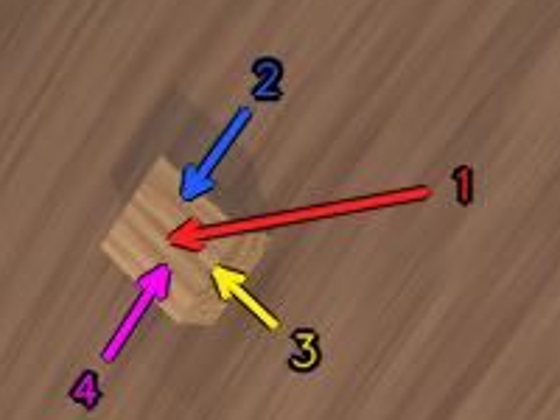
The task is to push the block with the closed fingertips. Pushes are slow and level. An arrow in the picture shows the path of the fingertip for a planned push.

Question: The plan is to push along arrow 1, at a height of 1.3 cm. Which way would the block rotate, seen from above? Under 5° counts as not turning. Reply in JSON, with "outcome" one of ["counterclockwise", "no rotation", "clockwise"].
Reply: {"outcome": "clockwise"}
